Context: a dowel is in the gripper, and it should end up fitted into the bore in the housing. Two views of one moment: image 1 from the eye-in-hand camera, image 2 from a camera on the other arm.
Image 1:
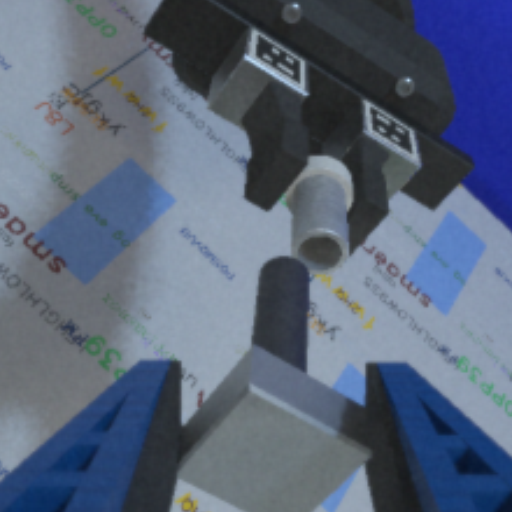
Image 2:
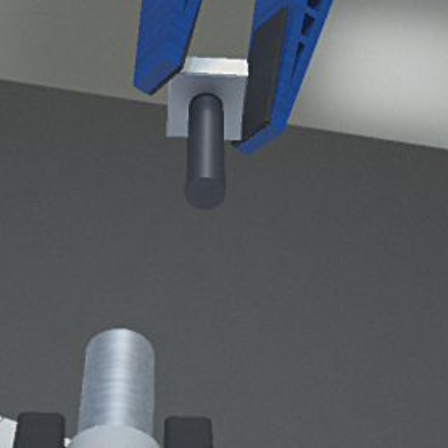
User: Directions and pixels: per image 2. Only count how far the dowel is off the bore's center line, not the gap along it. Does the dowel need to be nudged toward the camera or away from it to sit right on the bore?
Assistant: Away from it

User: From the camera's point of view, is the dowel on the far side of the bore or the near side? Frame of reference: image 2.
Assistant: The near side

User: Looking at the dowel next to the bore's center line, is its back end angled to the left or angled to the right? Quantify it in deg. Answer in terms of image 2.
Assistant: Right, 3°

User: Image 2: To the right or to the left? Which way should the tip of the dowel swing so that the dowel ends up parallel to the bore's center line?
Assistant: Right

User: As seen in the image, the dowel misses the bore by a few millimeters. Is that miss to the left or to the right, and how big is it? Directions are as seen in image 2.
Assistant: To the right, 15.3 mm

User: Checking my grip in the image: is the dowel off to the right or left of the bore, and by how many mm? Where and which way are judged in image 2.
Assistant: Right, 15.3 mm

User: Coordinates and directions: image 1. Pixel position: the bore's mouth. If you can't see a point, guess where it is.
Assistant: (319,253)

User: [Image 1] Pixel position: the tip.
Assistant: (284,277)

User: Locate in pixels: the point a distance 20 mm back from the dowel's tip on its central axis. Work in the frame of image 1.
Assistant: (278,360)

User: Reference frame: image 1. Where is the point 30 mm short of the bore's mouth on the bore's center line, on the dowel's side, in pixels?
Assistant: (321,363)

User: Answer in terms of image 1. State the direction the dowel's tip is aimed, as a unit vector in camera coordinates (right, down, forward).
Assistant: [0.05, -0.51, 0.86]

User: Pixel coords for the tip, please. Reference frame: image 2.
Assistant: (205,193)

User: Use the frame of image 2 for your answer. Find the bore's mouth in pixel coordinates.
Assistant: (120,352)

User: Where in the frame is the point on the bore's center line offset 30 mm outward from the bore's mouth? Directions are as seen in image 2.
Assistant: (127,235)

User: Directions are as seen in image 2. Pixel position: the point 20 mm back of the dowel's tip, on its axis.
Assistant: (205,135)

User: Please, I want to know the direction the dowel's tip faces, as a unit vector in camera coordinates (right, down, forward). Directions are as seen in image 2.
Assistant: [-0.07, 0.47, -0.88]

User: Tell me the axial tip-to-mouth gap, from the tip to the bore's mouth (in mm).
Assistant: 29.6 mm

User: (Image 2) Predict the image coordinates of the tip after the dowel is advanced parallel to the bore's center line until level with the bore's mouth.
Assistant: (214,304)

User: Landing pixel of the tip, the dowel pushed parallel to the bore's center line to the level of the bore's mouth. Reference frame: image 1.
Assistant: (287,175)

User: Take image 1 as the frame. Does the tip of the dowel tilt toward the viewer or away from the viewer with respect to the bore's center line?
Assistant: Away
